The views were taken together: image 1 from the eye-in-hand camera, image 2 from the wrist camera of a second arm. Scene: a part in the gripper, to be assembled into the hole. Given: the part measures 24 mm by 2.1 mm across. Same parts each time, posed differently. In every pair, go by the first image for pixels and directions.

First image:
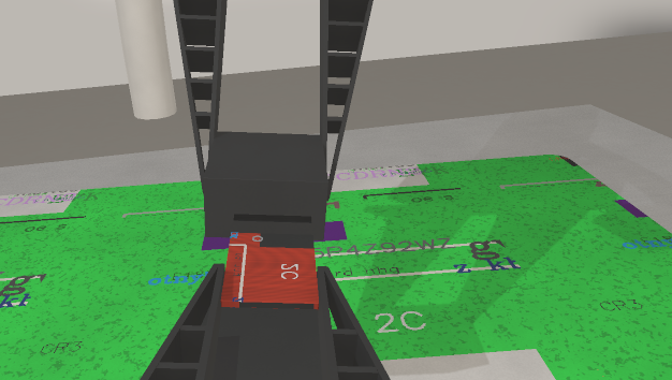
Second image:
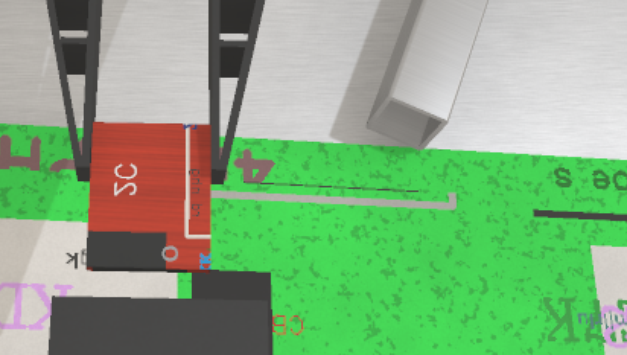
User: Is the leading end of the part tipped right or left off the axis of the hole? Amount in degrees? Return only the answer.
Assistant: 0°
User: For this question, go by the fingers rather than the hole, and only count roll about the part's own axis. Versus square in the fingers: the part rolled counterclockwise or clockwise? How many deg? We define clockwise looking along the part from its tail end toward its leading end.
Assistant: 0°
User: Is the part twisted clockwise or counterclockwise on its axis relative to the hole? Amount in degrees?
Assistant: 0°
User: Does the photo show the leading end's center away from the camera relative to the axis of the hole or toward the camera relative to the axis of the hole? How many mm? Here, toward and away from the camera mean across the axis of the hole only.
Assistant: 0 mm
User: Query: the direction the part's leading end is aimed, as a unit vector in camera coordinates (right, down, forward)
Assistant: [-0.02, -0.49, 0.87]
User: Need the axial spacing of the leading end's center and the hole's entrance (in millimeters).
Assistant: 10 mm

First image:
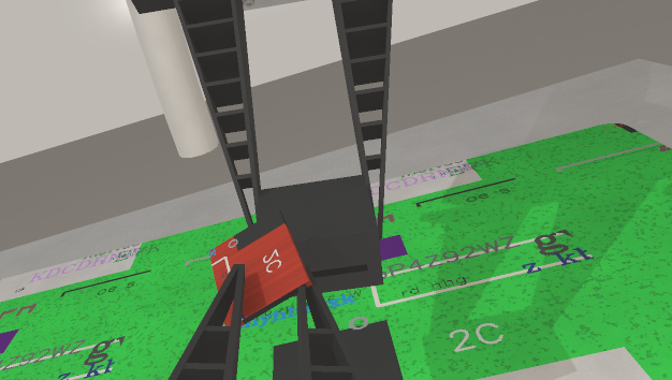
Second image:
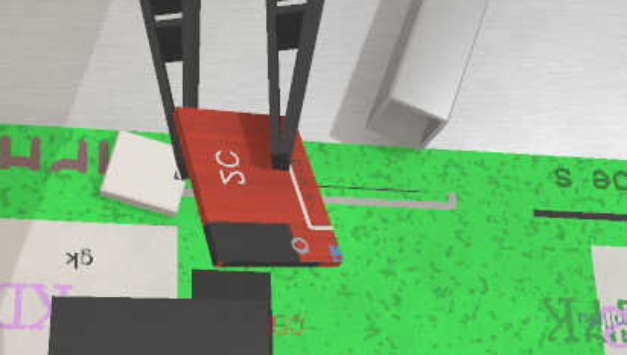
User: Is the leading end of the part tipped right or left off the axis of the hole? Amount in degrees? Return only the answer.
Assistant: Left, 14°
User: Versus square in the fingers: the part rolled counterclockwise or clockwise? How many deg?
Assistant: Counterclockwise, 31°
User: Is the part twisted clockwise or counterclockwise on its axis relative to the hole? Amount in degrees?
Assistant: Counterclockwise, 20°
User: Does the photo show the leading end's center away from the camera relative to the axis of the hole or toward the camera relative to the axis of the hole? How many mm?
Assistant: Toward, 17 mm
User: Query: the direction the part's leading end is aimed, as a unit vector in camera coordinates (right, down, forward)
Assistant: [-0.25, -0.55, 0.80]
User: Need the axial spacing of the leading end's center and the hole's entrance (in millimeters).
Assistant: 3 mm

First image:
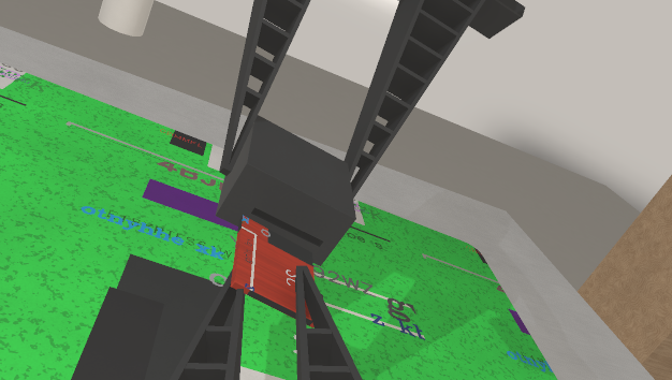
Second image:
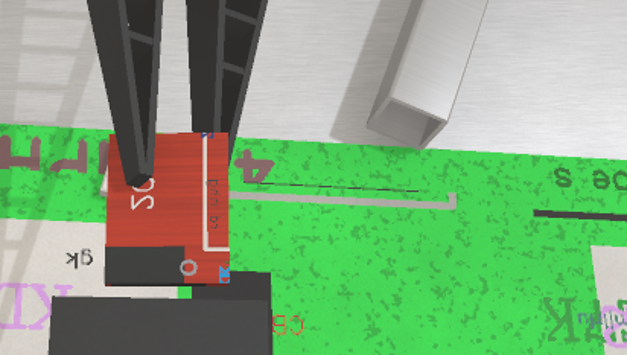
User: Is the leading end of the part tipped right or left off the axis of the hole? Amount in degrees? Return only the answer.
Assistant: Left, 1°
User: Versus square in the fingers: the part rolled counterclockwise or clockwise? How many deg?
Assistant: Clockwise, 31°
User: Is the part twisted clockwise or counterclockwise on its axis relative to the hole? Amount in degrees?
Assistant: Clockwise, 3°
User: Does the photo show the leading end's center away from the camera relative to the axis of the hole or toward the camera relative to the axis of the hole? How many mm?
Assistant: Toward, 2 mm
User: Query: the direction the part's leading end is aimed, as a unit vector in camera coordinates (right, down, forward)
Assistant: [-0.02, -0.49, 0.87]
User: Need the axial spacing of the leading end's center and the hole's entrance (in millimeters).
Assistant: 7 mm

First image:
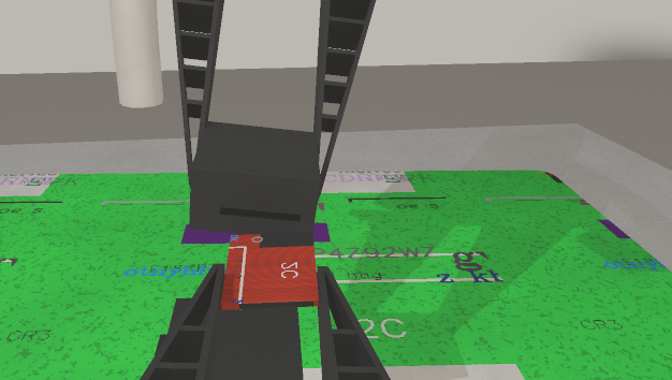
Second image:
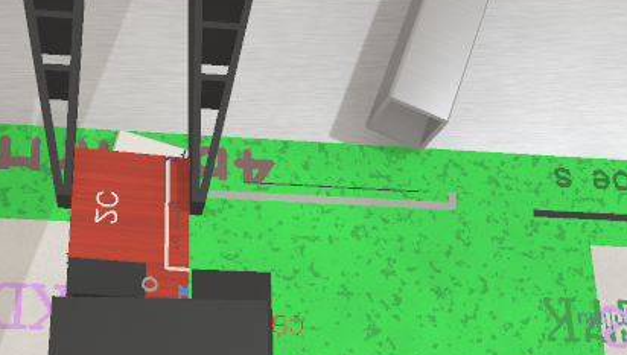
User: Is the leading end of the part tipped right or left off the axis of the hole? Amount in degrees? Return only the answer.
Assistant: 0°
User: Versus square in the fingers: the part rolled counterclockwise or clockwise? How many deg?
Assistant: Counterclockwise, 5°
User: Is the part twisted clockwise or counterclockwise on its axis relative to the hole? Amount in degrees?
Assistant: Counterclockwise, 9°
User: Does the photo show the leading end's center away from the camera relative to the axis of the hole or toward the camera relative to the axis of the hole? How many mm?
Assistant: Away, 4 mm
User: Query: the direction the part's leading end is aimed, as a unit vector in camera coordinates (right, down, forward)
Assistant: [-0.02, -0.49, 0.87]
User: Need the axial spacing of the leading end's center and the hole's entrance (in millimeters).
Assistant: 6 mm

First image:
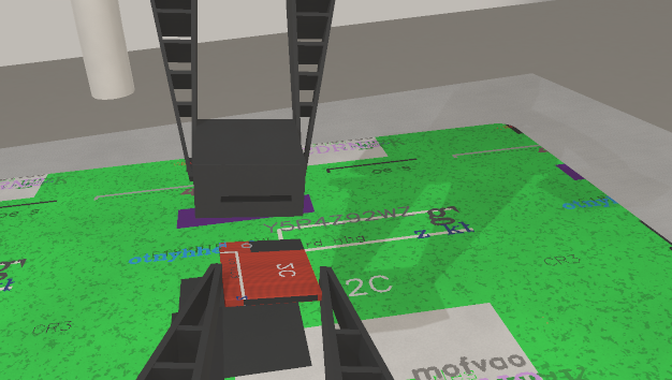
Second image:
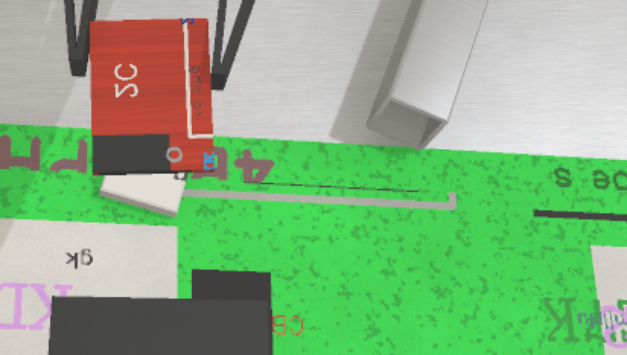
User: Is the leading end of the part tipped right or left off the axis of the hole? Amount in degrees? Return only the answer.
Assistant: Left, 4°
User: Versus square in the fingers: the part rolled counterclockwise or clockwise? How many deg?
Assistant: Counterclockwise, 1°
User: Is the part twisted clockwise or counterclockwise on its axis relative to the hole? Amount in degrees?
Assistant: 0°
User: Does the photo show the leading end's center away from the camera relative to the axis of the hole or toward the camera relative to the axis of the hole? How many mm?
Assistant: Toward, 3 mm
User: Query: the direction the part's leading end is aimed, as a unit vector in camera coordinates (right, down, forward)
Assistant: [-0.16, -0.38, 0.91]
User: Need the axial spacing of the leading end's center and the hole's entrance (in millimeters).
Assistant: 30 mm
